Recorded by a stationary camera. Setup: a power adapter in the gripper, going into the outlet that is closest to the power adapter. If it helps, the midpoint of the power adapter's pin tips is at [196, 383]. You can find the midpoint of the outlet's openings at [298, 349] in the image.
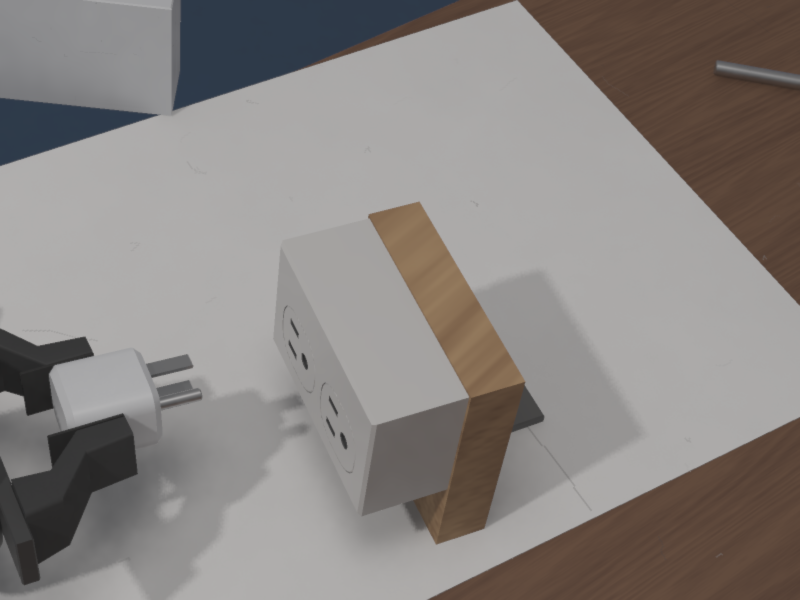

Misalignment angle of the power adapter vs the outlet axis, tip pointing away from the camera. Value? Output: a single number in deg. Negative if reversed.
-1.2

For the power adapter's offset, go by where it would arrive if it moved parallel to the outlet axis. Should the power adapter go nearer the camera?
No

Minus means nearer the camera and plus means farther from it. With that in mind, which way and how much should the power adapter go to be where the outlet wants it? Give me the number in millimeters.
+3.9 mm

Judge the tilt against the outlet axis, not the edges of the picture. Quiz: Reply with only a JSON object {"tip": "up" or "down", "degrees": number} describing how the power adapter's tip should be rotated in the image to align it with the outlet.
{"tip": "up", "degrees": 1.7}

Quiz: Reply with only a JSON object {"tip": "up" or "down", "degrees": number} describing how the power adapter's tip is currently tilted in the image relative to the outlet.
{"tip": "down", "degrees": 1.7}

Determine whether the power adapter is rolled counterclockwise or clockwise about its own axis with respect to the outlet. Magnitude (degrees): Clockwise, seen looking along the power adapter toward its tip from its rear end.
counterclockwise, 10.5°

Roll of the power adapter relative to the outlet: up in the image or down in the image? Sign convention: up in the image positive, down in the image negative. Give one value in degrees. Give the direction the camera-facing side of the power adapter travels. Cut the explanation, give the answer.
10.5

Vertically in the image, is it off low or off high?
Low

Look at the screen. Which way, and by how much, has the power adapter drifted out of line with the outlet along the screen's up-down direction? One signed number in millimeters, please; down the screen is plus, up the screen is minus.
+1.9 mm

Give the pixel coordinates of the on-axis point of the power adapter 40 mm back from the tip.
[85, 410]

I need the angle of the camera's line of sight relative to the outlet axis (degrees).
74.3°

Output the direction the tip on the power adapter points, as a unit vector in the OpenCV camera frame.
[0.92, -0.22, 0.32]

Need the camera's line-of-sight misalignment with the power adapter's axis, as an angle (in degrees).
79.2°

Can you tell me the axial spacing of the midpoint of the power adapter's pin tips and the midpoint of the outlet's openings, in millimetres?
41.0 mm

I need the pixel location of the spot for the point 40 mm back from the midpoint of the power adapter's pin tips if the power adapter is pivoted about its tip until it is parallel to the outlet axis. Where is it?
[86, 413]

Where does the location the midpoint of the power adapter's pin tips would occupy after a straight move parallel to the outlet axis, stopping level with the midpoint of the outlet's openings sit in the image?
[302, 353]

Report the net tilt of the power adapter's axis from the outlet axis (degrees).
2.1°
